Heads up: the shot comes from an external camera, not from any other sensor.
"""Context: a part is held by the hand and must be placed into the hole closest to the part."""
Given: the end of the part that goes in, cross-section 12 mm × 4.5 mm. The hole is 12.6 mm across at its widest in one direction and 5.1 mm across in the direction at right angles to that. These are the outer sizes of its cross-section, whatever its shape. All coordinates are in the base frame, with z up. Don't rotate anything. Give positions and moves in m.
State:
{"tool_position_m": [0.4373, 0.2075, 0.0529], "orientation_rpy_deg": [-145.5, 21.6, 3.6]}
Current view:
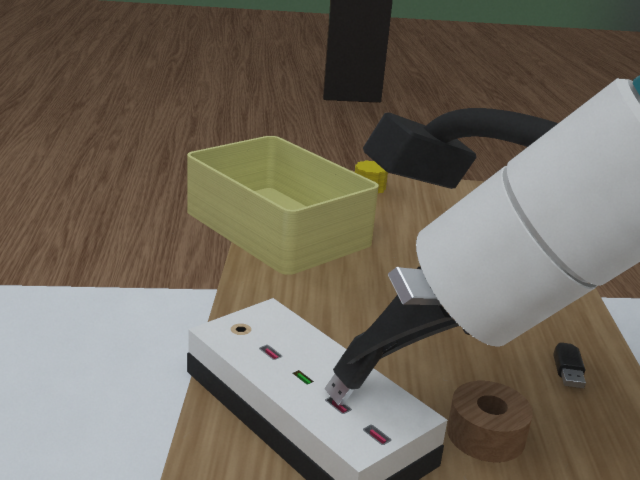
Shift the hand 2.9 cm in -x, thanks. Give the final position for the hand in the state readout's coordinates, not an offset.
[0.4083, 0.2075, 0.0529]

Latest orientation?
[-145.5, 21.6, 3.6]

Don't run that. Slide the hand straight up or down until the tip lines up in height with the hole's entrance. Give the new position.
[0.4373, 0.2075, 0.0507]
